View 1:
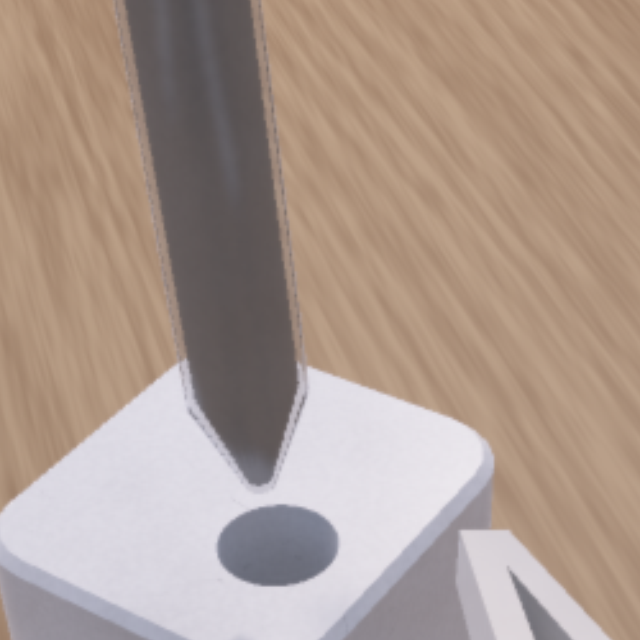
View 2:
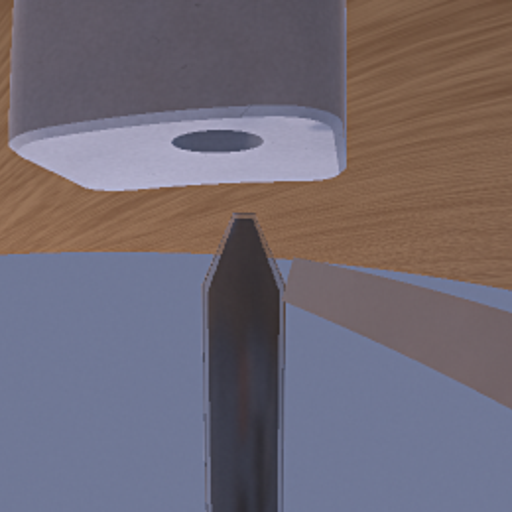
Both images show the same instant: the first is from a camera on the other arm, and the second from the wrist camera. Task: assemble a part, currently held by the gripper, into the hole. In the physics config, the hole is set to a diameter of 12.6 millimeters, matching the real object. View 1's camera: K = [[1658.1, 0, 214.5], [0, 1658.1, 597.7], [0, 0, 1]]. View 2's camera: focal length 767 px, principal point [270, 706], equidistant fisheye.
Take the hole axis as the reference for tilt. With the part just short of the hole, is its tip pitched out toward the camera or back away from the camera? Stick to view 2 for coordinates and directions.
Out toward the camera
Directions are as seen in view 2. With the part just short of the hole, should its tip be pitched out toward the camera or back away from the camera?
Back away from the camera
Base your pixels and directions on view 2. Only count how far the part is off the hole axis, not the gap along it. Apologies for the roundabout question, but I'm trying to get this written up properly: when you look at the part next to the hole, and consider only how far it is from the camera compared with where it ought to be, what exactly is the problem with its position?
It's too close to the camera
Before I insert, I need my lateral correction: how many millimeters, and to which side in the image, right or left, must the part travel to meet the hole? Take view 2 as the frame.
3.5 mm, left
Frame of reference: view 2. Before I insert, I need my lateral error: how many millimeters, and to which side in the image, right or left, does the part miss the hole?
3.5 mm, right
